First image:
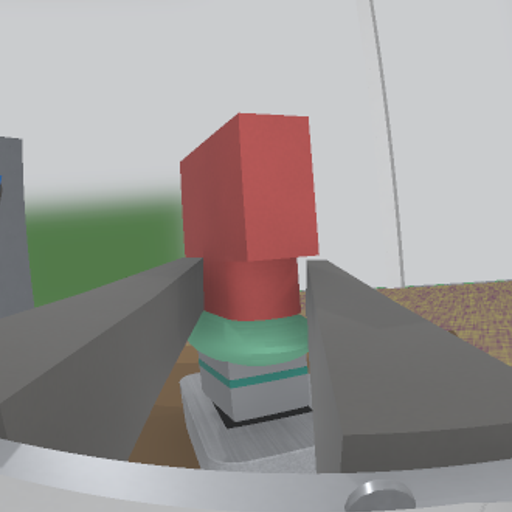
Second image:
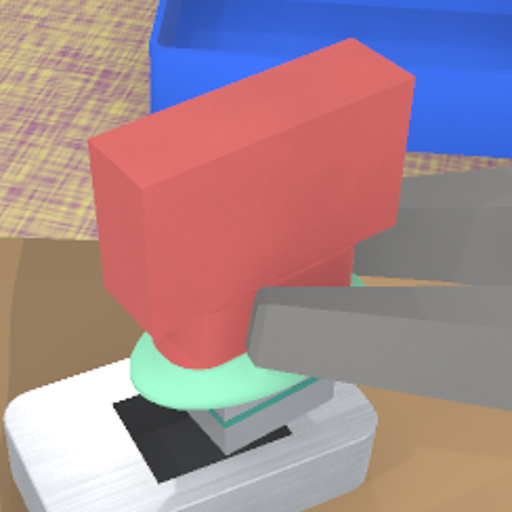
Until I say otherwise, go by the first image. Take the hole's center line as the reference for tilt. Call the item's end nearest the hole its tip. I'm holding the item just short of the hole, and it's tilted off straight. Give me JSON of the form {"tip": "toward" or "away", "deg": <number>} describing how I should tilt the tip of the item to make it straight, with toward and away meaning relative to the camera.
{"tip": "away", "deg": 3}
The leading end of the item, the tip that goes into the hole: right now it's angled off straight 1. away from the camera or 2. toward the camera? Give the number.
2
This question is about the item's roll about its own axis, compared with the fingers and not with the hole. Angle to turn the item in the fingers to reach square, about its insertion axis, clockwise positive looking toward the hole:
+26°
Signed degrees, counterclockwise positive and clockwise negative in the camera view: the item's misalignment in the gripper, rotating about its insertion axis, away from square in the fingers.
26°
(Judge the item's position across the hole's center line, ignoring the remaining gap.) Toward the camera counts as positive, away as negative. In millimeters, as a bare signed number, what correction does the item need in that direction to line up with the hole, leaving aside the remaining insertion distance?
-11
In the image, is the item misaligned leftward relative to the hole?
Yes
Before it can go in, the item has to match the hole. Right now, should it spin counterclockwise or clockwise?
clockwise
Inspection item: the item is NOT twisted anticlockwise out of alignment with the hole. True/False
False
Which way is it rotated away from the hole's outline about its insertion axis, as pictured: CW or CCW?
CCW
